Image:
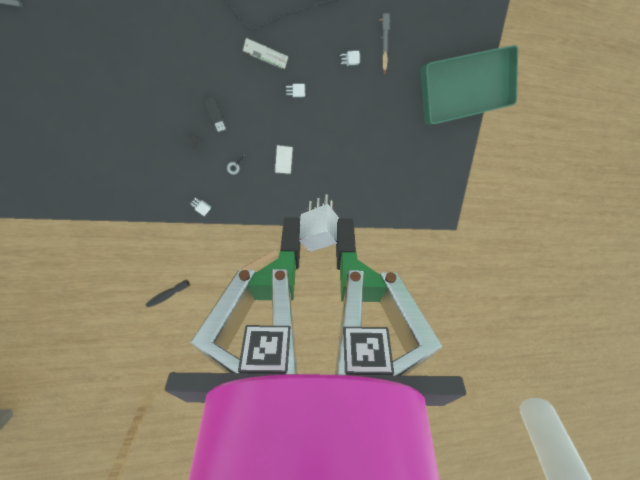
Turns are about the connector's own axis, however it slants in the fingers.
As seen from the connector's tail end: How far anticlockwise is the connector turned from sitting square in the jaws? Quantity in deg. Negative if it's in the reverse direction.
32
